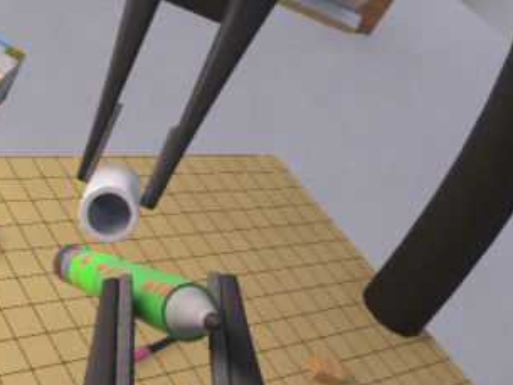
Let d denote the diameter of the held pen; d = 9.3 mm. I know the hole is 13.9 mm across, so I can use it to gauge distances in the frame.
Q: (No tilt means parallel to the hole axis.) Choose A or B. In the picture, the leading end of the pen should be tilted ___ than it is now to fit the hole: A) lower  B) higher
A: B
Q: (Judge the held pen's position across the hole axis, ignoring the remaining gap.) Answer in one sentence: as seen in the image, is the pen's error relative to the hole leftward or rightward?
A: Its error is leftward.
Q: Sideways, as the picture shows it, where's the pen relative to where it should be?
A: Too far left
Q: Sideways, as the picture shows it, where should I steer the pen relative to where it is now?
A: Further right
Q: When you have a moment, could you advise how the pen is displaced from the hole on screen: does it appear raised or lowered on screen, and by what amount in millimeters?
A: Raised, 0.9 mm
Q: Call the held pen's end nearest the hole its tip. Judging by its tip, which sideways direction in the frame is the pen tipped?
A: Left
